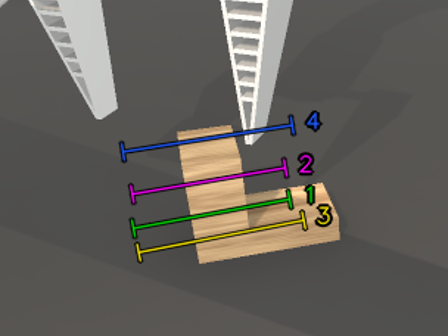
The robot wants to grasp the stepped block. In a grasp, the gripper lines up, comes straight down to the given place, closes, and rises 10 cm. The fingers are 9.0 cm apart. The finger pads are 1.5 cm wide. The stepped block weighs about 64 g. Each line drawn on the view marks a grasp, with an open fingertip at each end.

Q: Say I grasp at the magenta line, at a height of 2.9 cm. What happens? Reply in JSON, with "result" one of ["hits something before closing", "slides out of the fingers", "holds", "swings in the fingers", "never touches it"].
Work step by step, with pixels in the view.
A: Open fingertips: (132, 194) and (285, 167)
Way in: clear.
The fingers overlap it by 3.4 cm from their tips.
Width at the pads: 2.9 cm
Once gripped, the pads press on it head-on.
Weight: about 64 g
Center of mass: (237, 201), 2.2 cm horizontally from the middle of where it's gripped
The pads can hold that.
Answer: {"result": "holds"}
